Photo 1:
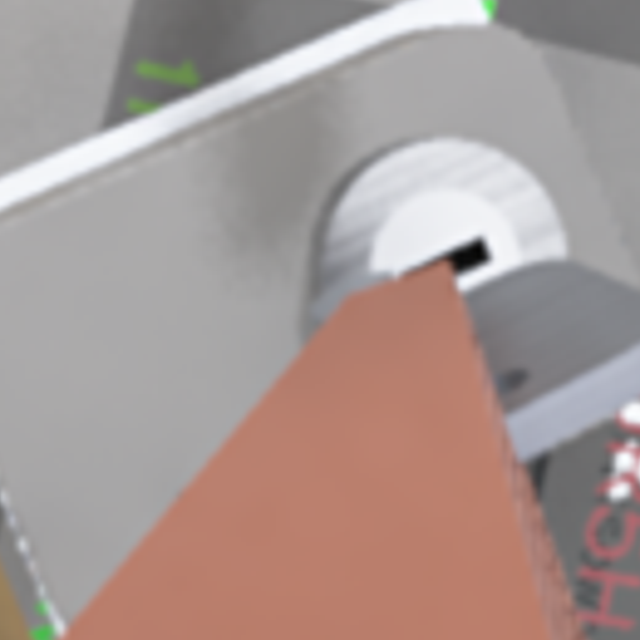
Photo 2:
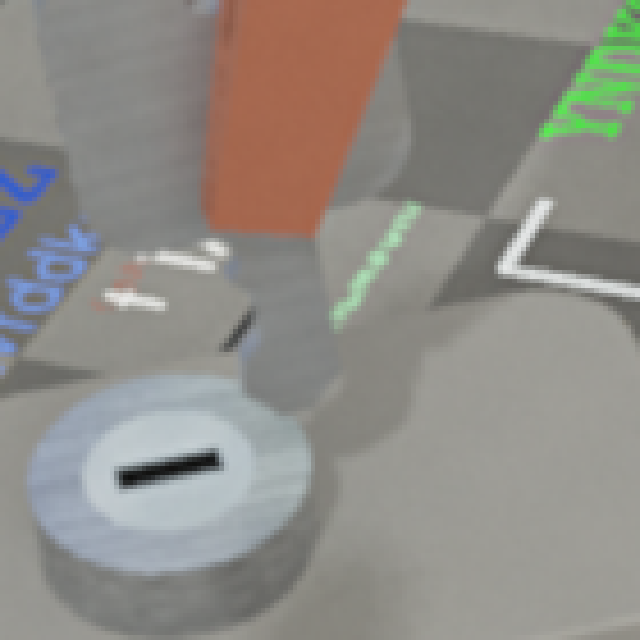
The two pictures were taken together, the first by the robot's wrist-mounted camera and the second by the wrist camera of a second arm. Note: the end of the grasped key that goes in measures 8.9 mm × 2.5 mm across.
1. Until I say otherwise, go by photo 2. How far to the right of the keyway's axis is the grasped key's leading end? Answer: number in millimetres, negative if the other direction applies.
11
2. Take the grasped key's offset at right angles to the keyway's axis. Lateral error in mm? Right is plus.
11 mm
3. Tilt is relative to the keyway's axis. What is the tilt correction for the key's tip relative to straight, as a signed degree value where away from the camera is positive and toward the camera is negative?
+7°
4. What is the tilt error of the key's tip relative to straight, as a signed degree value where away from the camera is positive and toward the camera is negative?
-7°
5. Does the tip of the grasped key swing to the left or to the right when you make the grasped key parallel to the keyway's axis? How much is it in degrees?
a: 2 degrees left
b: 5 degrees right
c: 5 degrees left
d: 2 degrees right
c
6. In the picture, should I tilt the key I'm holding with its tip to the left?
Yes
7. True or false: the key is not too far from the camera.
True
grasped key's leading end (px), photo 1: (345, 294)
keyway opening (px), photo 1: (446, 267)
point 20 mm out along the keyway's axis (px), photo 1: (498, 287)
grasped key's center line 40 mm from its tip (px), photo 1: (508, 401)
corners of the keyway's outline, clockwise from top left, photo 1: (397, 273), (482, 233), (494, 260), (409, 301)
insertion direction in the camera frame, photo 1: [-0.23, 0.10, 0.97]
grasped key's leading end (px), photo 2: (294, 404)
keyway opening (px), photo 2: (168, 469)
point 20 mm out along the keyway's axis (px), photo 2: (147, 290)
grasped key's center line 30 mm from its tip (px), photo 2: (230, 99)
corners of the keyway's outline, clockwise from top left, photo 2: (113, 469), (218, 447), (225, 469), (119, 492)
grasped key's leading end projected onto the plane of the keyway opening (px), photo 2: (300, 466)
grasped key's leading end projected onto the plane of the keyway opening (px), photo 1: (332, 287)
